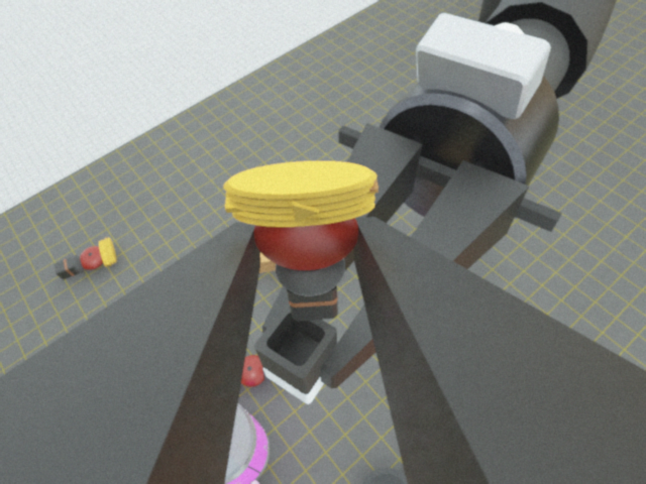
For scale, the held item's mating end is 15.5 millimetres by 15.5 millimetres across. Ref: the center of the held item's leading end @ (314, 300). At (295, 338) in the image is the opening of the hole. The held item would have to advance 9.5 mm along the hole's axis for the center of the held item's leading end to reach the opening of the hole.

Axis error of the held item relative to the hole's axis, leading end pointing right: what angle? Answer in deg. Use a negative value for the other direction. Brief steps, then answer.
Leading end at (314, 300)
50 mm back along its center line: (302, 204)
If it were straight, that would be at (302, 204)
The difference has a component of 0.0 px left
At about 3.93 px/mm, that's 0.0 / 3.93 = 0.0 mm
Its tail end leans asin(0.0 / 50) = 0° that way
Answer: 0

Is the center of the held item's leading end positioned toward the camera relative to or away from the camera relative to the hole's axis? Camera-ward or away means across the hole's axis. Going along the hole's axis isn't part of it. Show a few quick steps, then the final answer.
Leading end at (314, 300), hole at (295, 338)
Gap along the axis ≈ 9.5 mm
Pushed straight in, it lands at (315, 313)
Its miss has a component of 20.9 px away from the camera
Scale that way ≈ 2.57 px/mm
Offset = 20.9 / 2.57 = 8.1 mm
Answer: Away

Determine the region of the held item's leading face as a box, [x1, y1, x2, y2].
[292, 280, 337, 321]

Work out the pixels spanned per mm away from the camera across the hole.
2.7

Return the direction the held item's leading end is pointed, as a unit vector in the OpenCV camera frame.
[0.04, 0.59, 0.80]

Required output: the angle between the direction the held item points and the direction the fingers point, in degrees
57
